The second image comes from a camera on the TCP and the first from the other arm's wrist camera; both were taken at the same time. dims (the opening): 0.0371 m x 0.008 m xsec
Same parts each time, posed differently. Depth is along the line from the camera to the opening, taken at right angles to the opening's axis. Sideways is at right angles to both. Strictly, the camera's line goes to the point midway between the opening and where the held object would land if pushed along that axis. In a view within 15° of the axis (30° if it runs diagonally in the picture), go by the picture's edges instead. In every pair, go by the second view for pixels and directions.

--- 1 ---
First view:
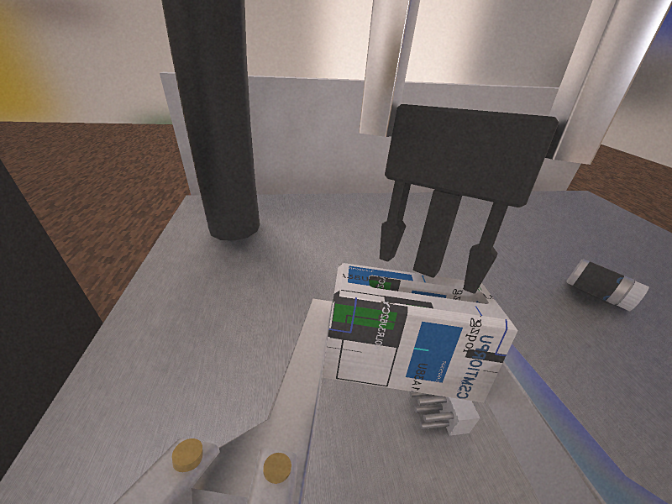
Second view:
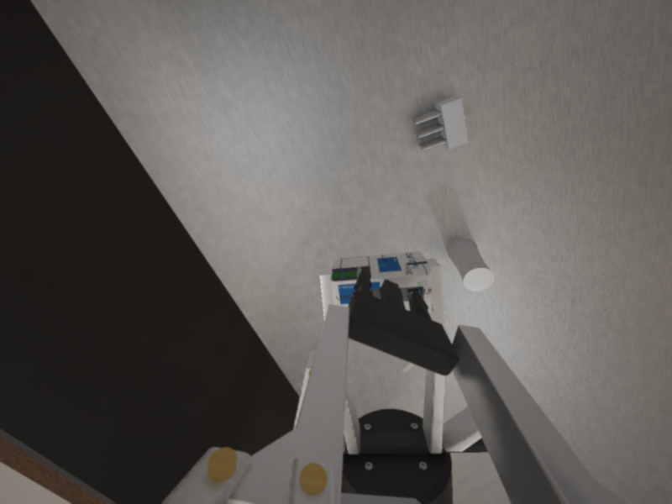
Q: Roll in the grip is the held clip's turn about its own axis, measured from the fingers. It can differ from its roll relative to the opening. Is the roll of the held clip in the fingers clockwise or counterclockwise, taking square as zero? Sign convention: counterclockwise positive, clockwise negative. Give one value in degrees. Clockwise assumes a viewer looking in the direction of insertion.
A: -15
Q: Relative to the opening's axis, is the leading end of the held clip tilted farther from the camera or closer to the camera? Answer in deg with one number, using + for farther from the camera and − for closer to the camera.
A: 0
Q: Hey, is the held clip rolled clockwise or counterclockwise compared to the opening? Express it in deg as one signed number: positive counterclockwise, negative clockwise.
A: -29
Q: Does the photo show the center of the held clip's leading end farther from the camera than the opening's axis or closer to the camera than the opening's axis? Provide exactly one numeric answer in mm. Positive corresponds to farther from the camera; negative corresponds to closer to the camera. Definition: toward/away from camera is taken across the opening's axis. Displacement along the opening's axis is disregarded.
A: -6
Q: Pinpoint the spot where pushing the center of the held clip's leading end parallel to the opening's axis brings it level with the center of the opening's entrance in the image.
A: (387, 284)

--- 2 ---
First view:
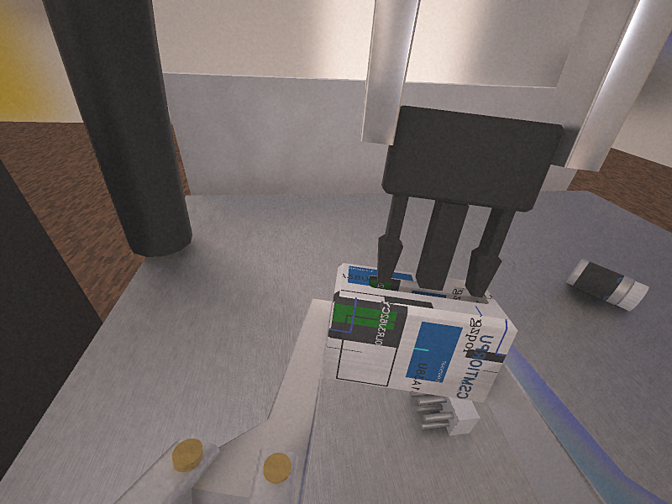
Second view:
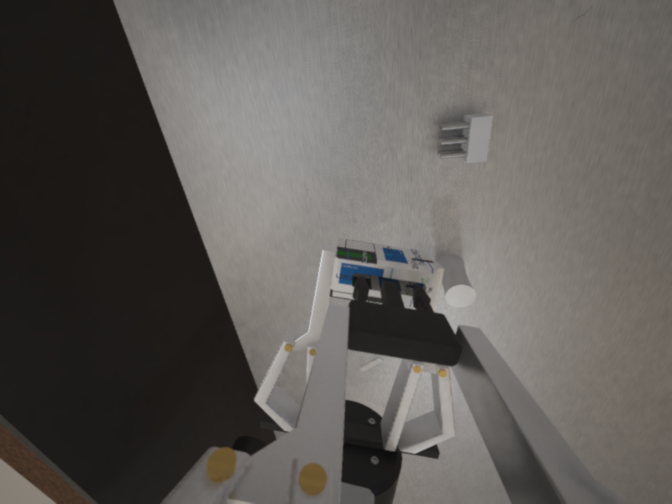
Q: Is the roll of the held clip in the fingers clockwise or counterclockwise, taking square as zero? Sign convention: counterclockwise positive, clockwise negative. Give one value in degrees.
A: 0
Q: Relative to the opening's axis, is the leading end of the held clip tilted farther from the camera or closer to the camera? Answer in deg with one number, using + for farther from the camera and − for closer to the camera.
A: 0
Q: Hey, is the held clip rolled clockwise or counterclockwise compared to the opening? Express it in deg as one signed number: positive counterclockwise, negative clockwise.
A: 0
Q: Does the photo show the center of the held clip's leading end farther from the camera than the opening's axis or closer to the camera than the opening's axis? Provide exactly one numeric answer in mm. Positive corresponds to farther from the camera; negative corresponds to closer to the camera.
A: 0
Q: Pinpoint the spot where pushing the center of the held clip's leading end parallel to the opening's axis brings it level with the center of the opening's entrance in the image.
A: (388, 285)

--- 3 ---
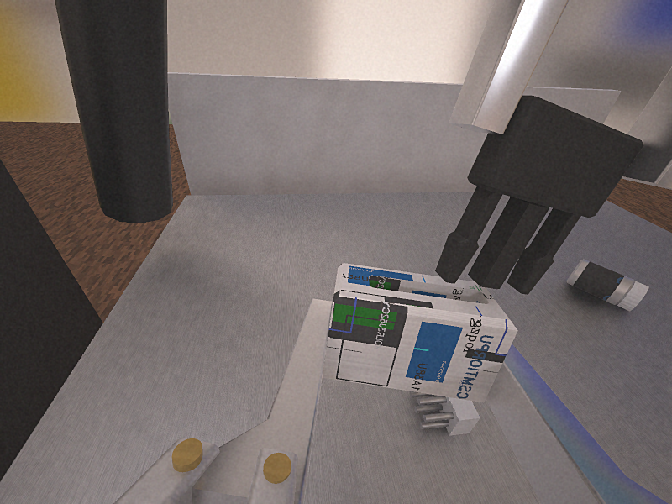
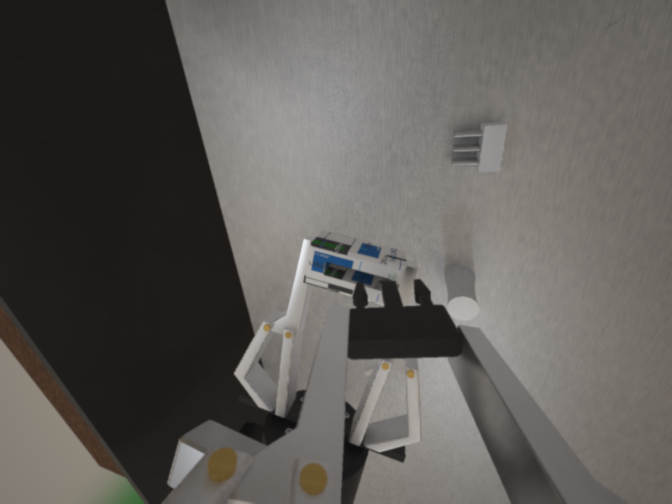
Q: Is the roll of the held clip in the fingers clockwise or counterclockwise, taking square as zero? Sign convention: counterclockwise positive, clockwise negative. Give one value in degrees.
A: +13
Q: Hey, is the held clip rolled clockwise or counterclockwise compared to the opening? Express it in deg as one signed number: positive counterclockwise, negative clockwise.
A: +16
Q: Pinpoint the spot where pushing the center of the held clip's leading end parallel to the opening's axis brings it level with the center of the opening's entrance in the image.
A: (388, 283)

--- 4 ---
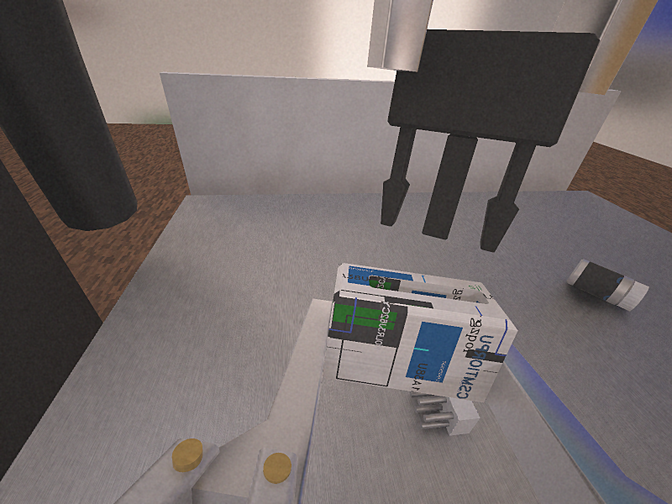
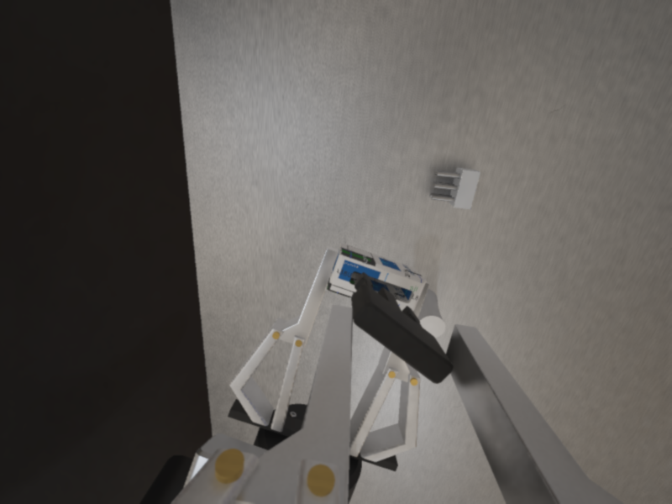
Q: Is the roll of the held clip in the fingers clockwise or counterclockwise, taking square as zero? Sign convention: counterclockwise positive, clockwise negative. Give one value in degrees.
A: -30
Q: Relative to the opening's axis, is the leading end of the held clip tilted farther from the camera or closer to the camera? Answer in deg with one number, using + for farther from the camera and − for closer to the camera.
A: 0
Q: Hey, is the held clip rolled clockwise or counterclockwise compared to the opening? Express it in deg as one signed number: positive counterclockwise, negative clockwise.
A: -19
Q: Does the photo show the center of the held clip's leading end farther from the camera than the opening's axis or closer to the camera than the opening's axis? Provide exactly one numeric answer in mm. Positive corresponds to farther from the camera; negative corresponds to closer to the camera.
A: -2
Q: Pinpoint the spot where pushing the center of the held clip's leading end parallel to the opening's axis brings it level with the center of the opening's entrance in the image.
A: (379, 284)

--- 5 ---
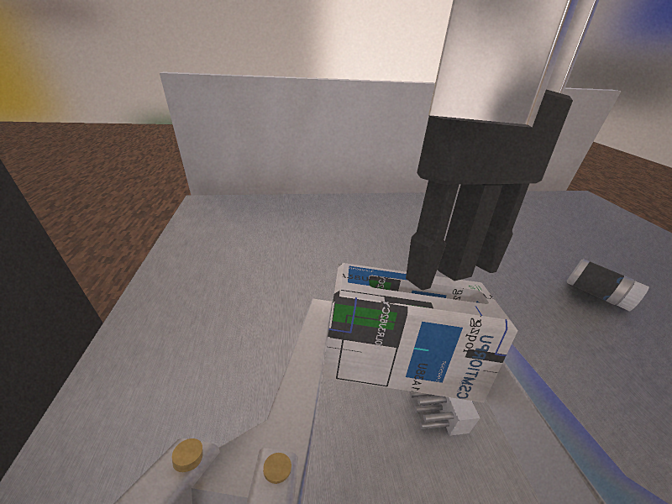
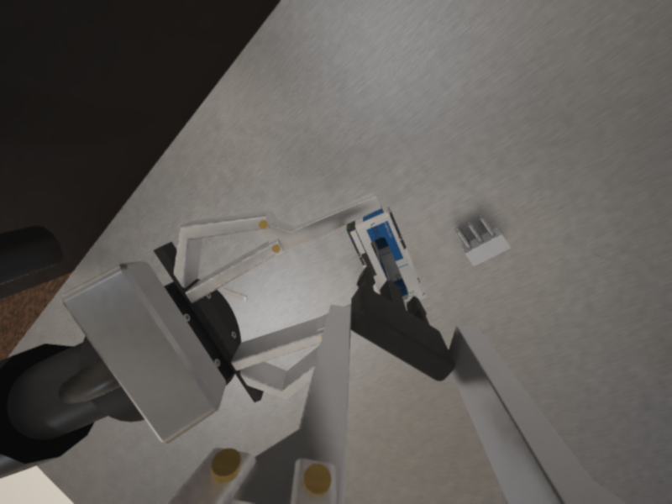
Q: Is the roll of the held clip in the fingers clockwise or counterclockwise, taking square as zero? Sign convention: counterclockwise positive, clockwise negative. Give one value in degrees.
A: -24
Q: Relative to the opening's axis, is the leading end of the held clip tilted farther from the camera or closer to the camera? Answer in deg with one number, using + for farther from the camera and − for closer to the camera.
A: +1
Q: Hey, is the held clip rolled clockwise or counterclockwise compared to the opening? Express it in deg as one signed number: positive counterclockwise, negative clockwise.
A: +33
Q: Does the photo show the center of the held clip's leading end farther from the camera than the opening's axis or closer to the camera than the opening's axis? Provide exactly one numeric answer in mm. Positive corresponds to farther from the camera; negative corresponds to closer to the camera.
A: +6
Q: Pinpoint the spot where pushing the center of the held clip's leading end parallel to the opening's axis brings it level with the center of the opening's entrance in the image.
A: (387, 280)

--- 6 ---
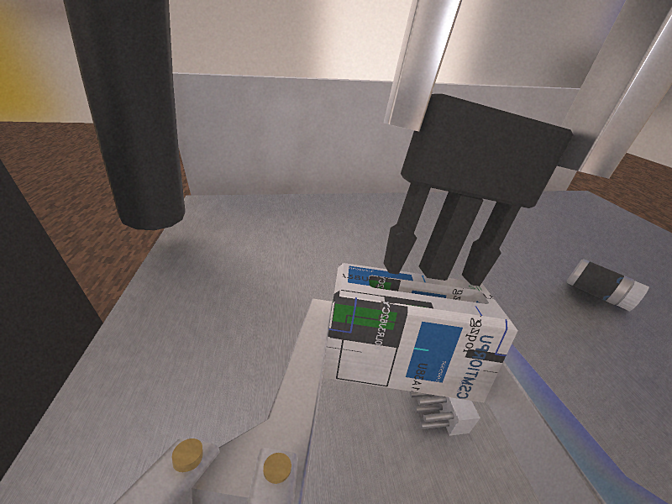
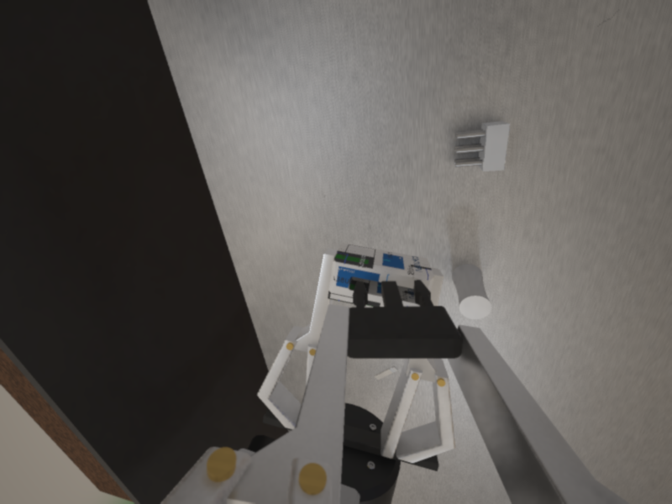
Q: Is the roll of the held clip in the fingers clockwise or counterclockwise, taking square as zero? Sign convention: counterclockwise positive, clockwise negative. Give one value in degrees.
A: +11
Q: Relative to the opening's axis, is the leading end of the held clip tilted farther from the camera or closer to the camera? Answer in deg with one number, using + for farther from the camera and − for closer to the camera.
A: -2
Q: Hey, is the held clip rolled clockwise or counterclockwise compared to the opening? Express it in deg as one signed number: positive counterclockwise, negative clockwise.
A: +11
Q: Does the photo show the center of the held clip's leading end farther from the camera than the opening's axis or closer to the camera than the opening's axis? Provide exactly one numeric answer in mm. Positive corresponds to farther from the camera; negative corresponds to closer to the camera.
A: -4
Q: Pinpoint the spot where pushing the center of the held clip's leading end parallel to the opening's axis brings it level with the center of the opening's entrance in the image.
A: (388, 284)
